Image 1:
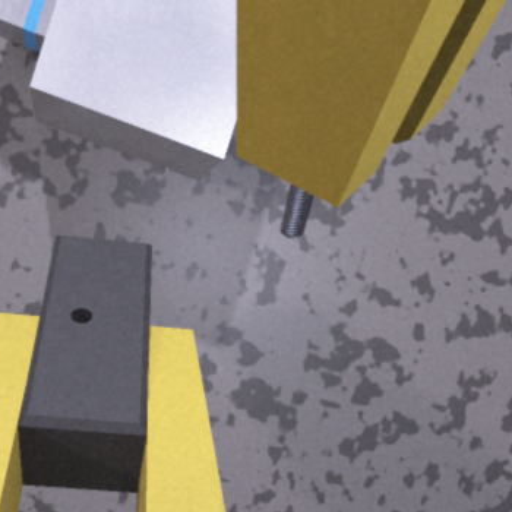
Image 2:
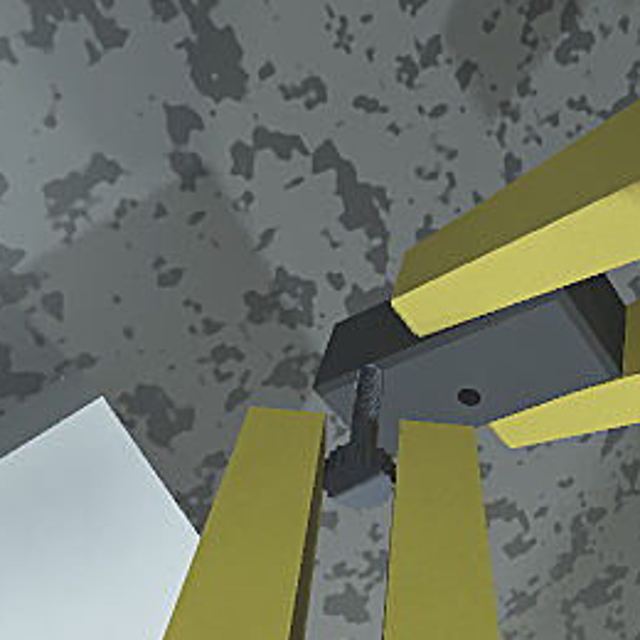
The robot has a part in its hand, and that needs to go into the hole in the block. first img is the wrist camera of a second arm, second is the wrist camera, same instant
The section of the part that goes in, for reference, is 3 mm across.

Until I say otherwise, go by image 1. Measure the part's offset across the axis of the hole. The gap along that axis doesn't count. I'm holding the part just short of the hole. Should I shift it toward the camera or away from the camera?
I should shift it away from the camera.

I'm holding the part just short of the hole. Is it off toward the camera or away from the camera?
It's off toward the camera.
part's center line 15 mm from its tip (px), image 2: (359, 475)
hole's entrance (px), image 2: (469, 397)
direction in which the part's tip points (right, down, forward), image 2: [0.01, -0.74, 0.67]

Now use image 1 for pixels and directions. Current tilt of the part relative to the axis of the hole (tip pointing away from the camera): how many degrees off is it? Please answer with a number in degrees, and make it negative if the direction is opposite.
7

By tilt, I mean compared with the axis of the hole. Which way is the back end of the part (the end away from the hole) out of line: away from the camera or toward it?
Toward it
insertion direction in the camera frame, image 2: [0.14, -0.73, 0.67]
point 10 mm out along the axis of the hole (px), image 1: (83, 265)
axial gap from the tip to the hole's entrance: 25 mm
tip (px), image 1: (291, 231)
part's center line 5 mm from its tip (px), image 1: (300, 198)
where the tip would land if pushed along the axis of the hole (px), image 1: (247, 366)
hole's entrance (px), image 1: (81, 315)

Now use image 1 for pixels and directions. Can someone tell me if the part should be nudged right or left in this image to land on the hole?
It should be nudged left.

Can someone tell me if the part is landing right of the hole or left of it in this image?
It's landing right of it.
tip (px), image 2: (370, 374)
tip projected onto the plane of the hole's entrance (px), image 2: (411, 242)
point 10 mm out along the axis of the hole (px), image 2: (458, 447)

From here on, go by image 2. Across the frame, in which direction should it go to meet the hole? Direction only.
right
